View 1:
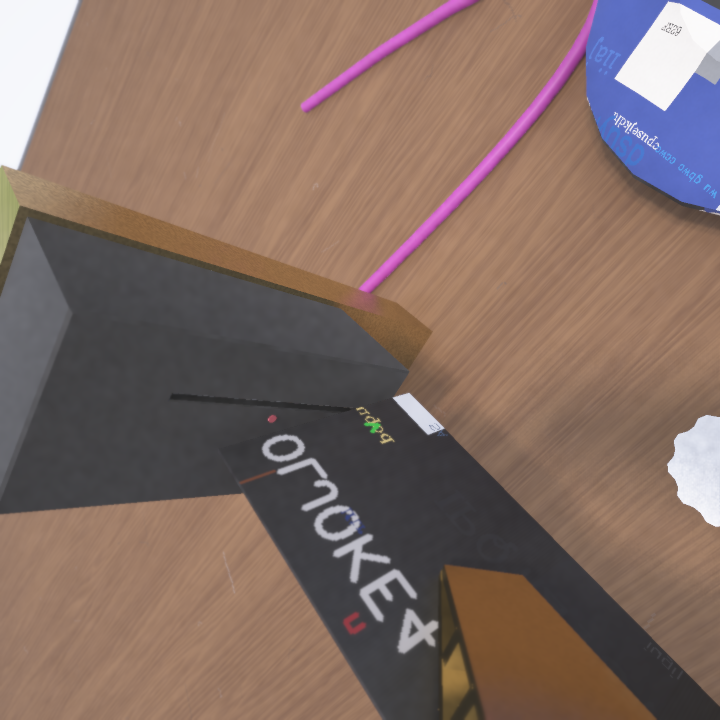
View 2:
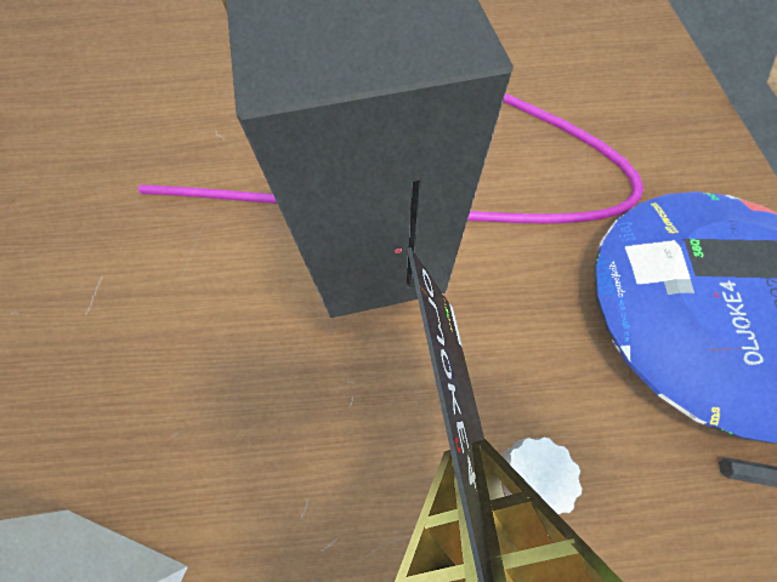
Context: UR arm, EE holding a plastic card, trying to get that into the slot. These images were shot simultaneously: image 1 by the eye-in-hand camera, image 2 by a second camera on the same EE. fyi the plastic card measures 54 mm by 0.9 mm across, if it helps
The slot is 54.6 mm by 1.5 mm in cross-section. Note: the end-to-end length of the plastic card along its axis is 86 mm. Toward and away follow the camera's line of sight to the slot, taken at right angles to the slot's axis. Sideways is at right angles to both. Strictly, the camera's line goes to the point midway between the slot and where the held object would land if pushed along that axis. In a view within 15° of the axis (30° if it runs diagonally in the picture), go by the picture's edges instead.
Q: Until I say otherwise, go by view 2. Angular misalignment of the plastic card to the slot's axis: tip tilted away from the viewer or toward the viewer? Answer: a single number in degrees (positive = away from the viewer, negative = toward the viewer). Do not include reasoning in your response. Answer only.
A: -3
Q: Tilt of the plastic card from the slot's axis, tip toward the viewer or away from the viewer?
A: toward
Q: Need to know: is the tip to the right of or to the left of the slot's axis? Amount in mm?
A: 3 mm right
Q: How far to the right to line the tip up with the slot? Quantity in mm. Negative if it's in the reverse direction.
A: -3
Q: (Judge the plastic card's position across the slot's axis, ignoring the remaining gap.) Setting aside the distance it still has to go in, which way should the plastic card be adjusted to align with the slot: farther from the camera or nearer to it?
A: Nearer
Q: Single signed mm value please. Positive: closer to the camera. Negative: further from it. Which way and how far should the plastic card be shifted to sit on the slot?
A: 7
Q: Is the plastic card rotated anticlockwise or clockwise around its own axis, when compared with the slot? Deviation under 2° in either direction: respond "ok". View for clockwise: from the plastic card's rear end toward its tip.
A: anticlockwise
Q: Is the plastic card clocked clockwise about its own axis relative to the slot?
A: no
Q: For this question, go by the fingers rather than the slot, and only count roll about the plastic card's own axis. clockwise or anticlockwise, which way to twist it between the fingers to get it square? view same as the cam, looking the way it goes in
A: anticlockwise
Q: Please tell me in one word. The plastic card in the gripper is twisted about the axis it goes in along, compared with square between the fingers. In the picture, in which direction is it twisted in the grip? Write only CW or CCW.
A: CW
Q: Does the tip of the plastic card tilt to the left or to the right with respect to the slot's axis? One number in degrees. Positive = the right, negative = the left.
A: +3
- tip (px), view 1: [327, 417]
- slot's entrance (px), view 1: [279, 405]
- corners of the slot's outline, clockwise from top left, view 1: [176, 394], [355, 408], [352, 413], [173, 400]
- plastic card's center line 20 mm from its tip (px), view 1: [379, 481]
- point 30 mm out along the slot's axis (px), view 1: [350, 497]
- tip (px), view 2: [434, 284]
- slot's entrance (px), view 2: [411, 247]
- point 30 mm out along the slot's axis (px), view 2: [441, 351]
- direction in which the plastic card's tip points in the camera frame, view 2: [-0.17, -0.92, 0.35]
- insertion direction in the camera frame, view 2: [-0.22, -0.89, 0.40]
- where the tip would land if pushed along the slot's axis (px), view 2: [425, 254]
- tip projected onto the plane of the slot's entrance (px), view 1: [305, 392]
